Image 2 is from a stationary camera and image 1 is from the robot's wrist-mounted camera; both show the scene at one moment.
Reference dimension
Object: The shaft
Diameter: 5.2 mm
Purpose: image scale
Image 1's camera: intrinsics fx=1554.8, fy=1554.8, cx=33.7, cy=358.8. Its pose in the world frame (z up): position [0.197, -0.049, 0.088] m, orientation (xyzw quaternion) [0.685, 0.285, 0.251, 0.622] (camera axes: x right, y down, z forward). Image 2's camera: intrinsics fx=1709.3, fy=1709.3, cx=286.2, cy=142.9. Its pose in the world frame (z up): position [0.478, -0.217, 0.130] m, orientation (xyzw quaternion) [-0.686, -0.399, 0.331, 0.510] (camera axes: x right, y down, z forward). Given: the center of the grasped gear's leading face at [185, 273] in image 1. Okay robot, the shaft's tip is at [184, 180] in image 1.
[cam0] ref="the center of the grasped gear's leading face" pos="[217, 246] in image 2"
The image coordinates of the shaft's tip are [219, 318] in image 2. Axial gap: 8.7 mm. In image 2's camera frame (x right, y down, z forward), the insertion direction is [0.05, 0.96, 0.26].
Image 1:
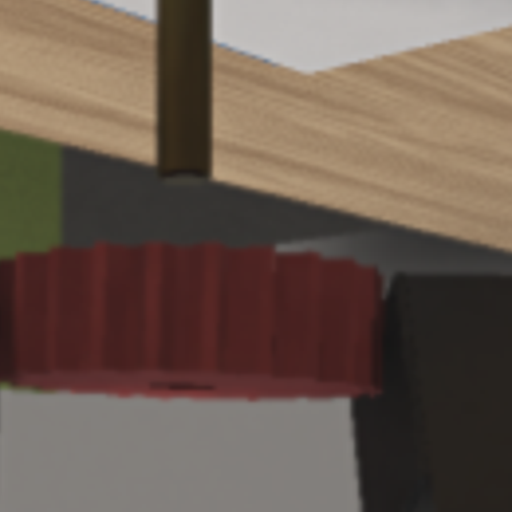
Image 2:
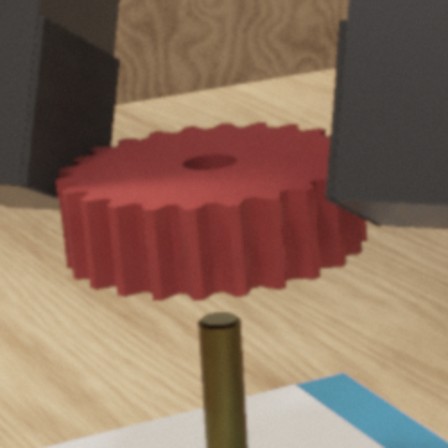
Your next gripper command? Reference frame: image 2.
It's lined up and straight, so slide it straight on.
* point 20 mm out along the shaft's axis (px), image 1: [183, 398]
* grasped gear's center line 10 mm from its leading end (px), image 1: [182, 383]
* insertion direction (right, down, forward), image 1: [0.01, -0.99, 0.10]
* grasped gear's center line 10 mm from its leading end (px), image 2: [209, 164]
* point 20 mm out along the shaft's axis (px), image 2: [209, 154]
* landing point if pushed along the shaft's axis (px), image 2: [221, 316]
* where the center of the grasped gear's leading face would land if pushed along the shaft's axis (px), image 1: [185, 179]

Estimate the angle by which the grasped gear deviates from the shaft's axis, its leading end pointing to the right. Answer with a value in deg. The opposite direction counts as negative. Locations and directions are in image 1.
2

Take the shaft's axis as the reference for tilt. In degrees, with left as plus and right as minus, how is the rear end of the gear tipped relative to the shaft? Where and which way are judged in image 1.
+2°
